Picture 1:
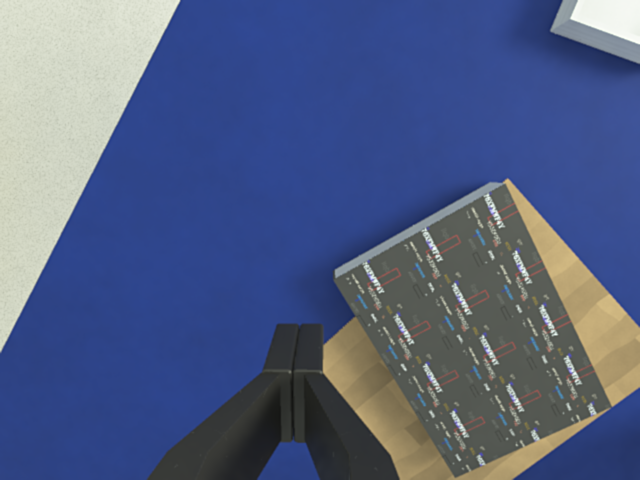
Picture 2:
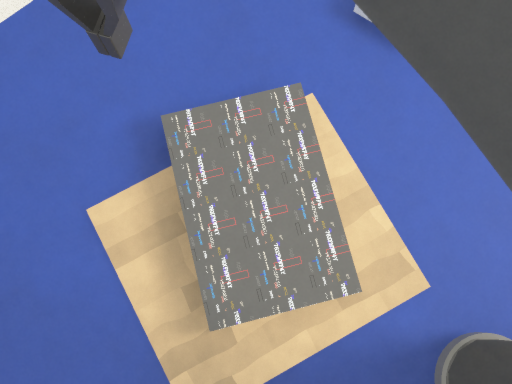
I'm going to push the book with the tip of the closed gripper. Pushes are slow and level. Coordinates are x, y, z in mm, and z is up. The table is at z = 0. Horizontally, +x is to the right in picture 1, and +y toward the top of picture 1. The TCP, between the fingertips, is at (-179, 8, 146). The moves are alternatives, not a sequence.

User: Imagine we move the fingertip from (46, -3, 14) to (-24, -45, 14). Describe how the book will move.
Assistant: It slides along with almost no turn.

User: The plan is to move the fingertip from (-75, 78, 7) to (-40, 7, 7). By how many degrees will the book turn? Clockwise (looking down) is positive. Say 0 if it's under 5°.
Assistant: 11

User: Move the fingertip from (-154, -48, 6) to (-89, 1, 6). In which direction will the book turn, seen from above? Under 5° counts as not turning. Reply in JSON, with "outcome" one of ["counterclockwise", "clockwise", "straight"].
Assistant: {"outcome": "clockwise"}

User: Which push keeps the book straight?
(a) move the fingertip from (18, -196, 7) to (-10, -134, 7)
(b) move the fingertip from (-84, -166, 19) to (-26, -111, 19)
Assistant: (a)

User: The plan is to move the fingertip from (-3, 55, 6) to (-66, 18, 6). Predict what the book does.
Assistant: It slides, and turns counterclockwise by about 25° (seen from above).

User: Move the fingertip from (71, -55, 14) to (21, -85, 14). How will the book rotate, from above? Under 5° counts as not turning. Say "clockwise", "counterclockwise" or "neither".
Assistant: clockwise

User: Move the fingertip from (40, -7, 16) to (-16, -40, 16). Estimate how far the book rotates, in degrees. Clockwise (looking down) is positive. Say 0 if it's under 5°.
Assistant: 0

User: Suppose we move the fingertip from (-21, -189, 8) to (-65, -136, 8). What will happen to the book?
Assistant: It slides, and turns clockwise by about 15° (seen from above).

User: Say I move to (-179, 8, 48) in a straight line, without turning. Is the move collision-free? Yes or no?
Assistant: Yes
